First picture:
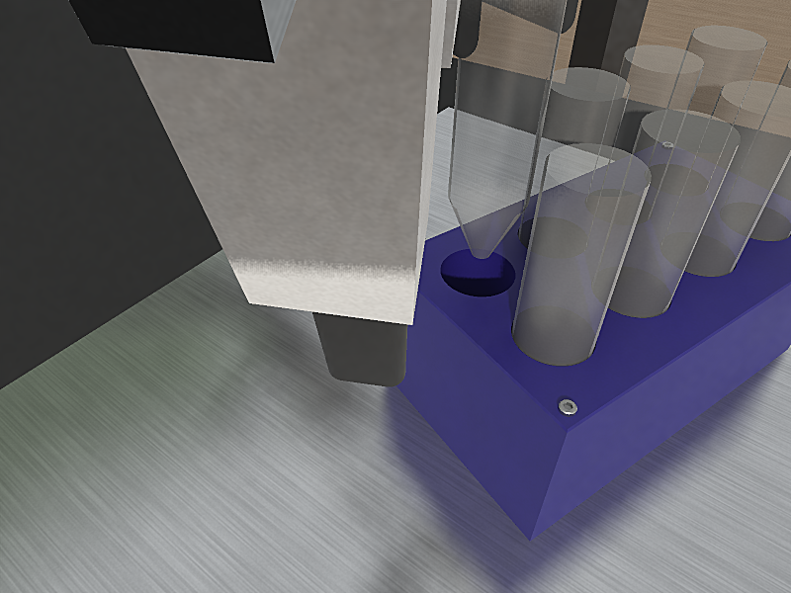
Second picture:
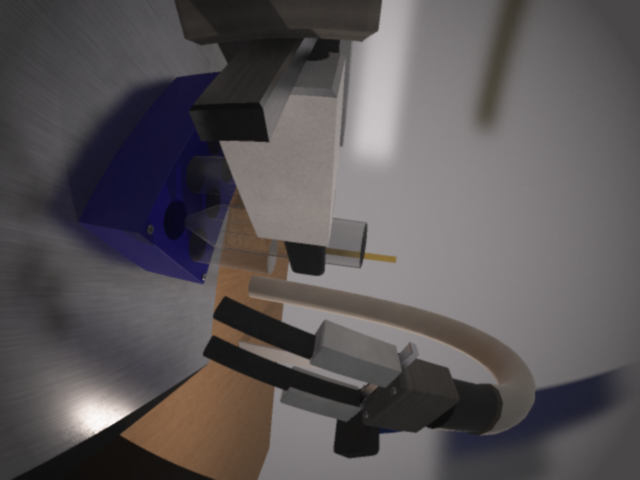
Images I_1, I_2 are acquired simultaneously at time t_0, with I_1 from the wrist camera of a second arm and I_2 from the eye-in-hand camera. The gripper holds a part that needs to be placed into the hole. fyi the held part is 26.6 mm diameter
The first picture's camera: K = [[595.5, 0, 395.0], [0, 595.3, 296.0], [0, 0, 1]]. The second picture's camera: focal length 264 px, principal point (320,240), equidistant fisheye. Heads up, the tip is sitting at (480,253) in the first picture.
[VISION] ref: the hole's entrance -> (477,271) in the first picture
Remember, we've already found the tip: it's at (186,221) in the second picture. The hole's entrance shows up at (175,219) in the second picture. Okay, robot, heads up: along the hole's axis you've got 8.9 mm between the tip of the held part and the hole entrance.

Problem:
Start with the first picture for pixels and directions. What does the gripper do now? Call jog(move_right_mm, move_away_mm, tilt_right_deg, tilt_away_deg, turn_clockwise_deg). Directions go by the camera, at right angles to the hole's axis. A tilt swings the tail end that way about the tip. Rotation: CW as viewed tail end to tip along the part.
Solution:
jog(-0.2, 0.3, 0, 0, 0)
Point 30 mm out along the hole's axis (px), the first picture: (486,202)
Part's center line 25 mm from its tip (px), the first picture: (488,193)
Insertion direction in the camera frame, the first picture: [0.00, 0.74, 0.68]
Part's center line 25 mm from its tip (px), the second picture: (220,225)
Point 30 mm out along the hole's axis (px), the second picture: (214,224)
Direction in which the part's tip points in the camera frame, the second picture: [-0.99, -0.13, 0.06]
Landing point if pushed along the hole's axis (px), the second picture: (176,220)
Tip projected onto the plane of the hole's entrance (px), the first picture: (478,272)
